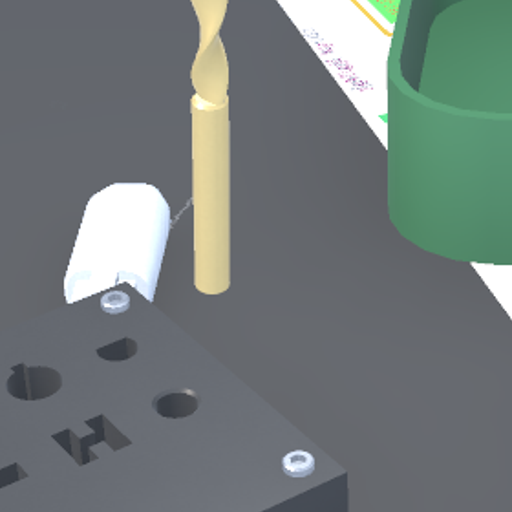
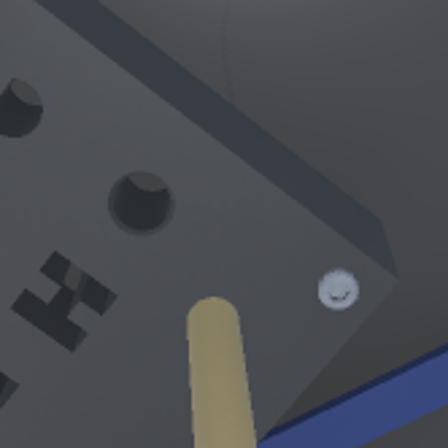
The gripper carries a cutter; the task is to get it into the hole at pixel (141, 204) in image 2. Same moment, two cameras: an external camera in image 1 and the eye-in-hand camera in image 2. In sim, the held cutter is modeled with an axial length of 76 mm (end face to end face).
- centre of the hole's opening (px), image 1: (176, 403)
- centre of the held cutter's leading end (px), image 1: (212, 285)
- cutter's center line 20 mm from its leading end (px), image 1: (211, 178)
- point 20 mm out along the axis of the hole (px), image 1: (168, 302)
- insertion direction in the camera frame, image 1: [0.07, 0.79, 0.60]
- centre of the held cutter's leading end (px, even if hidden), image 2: (212, 318)
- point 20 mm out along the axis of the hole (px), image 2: (127, 254)
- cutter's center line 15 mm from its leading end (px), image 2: (219, 383)
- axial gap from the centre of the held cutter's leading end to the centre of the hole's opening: 27.8 mm
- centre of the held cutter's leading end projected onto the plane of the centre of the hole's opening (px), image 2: (218, 239)
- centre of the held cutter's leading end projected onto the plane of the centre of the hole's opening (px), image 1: (221, 428)
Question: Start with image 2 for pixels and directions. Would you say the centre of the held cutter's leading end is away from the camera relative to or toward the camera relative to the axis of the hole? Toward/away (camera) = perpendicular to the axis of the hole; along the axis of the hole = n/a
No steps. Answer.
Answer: away
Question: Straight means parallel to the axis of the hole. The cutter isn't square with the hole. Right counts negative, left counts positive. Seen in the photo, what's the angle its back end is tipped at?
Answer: -4°
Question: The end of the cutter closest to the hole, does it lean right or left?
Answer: It leans left.
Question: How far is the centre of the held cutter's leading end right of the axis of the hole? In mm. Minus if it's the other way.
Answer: 10.1
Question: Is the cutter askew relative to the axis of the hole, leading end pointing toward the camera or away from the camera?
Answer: toward
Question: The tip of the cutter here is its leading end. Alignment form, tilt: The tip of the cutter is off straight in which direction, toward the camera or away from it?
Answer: The tip is off straight by 3° toward the camera.
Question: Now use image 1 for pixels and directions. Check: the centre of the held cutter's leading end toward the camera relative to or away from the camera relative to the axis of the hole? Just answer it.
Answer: toward
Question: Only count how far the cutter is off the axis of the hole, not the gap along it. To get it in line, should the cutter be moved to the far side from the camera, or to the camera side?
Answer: To the far side from the camera, 7.7 mm.
